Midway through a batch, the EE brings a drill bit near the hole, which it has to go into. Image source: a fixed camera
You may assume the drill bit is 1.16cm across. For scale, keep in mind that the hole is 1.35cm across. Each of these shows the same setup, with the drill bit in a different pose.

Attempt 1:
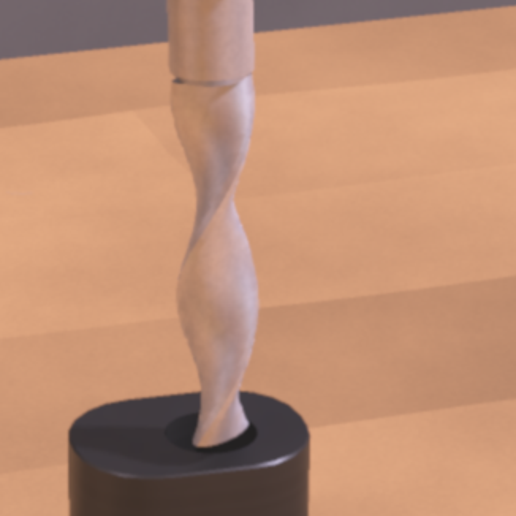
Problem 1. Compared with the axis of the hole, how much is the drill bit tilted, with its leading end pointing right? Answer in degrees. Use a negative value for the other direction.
2

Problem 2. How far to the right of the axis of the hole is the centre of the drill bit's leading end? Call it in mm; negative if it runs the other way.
1

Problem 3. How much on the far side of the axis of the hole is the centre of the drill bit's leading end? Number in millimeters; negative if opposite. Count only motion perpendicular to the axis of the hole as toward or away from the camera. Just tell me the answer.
-6
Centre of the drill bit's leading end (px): x=220, y=432
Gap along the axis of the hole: 3 mm

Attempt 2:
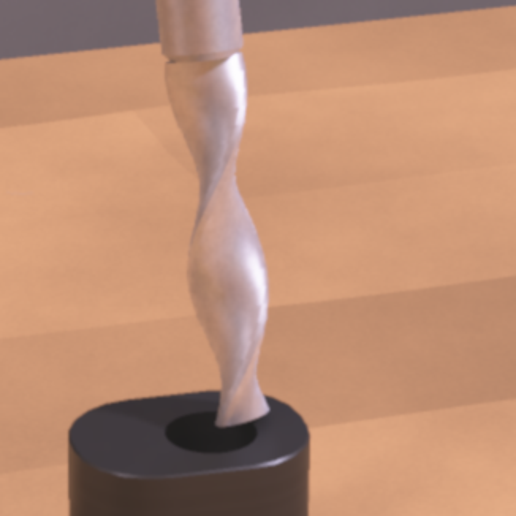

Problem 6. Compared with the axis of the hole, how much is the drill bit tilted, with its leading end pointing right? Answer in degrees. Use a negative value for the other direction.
7

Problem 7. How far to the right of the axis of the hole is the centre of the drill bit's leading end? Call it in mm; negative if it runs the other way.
5

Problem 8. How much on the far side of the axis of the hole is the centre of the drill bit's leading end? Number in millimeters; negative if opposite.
3
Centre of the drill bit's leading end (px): x=242, y=416
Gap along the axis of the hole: 1 mm
